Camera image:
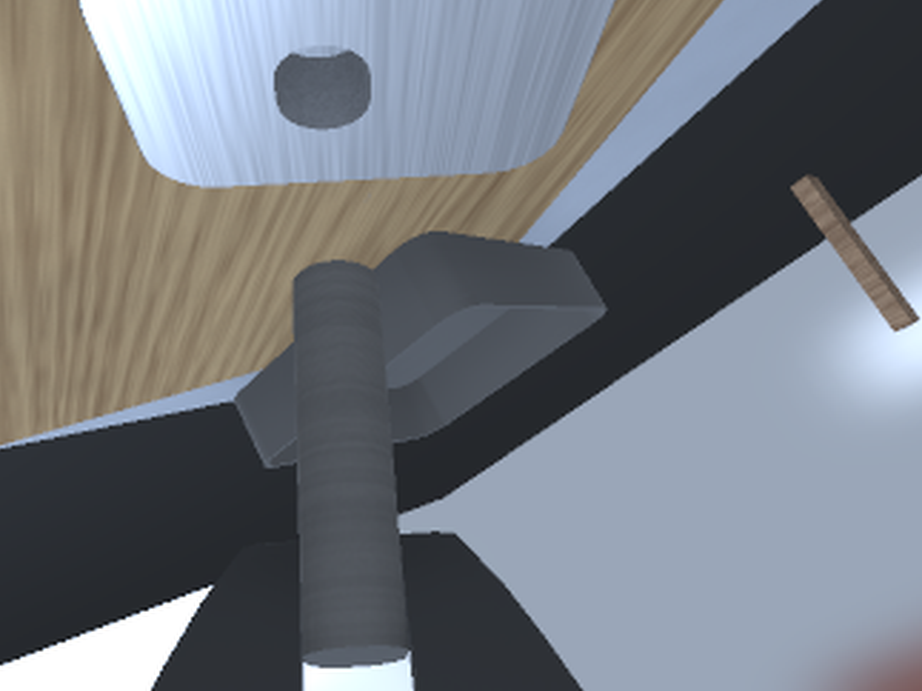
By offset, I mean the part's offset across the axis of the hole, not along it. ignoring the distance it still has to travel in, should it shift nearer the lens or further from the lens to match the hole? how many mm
nearer the lens, 4 mm
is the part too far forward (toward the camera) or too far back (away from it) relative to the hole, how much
too far back, 4 mm
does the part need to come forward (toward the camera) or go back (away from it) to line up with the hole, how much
forward, 4 mm
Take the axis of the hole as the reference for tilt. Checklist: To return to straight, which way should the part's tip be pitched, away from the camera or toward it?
The tip should be pitched 8° toward the camera.
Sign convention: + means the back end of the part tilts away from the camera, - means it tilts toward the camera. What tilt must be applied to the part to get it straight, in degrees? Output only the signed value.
+8
